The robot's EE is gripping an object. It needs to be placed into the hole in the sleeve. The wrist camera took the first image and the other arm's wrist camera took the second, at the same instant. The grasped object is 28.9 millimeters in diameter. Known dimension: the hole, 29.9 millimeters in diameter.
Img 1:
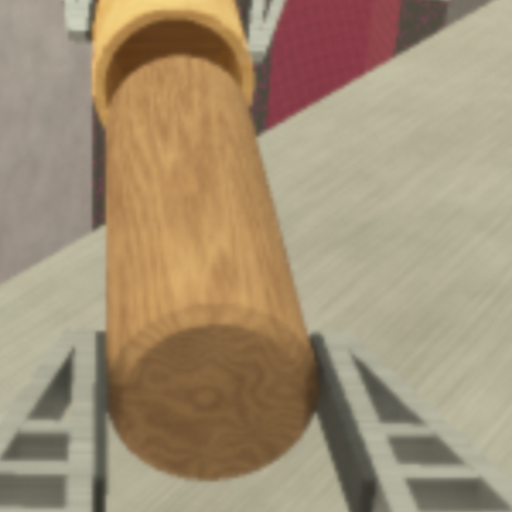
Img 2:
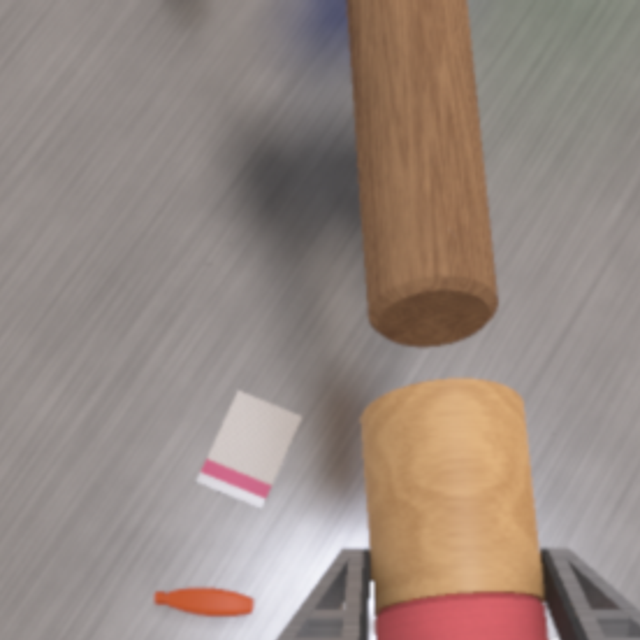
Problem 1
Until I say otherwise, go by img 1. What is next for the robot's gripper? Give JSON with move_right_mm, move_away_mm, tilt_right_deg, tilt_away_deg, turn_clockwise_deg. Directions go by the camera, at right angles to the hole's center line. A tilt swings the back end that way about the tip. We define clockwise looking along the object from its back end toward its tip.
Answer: {"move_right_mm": -0.1, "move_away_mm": 0.3, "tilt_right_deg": 0, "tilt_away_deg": 0, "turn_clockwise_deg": 0}

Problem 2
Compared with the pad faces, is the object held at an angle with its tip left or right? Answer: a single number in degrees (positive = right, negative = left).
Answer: 0
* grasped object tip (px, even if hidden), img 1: [177, 123]
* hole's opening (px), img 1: [173, 87]
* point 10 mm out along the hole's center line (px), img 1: [175, 103]
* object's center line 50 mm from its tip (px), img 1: [191, 232]
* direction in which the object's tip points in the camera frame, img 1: [0.01, -0.54, 0.84]
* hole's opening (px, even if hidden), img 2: [441, 413]
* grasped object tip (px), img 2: [433, 320]
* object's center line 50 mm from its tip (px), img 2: [416, 123]
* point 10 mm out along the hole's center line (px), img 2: [437, 370]
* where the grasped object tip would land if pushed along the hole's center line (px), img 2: [441, 412]
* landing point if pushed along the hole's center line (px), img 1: [173, 85]
